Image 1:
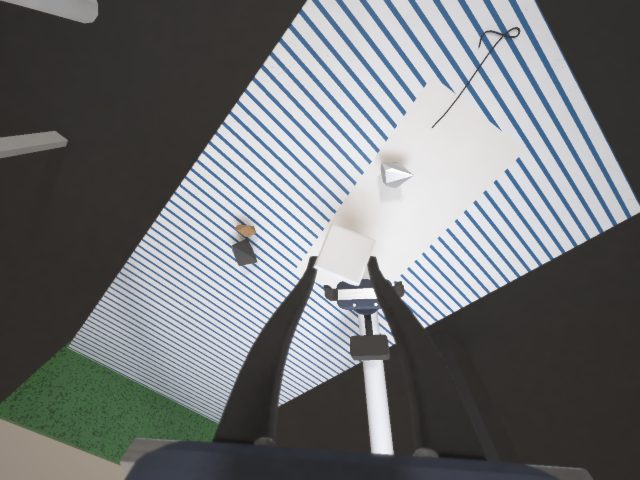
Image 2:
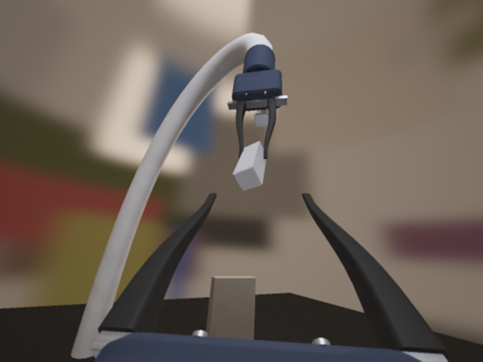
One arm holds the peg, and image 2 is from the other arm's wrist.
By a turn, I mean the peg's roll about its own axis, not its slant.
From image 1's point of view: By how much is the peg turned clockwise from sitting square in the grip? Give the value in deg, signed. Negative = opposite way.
22

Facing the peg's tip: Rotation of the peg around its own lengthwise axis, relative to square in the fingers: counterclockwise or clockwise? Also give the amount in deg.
Counterclockwise, 22°

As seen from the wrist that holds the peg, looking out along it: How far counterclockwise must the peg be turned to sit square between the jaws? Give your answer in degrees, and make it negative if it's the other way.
22

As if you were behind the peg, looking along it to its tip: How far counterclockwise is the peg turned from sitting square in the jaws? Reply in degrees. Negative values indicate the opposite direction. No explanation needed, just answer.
-22
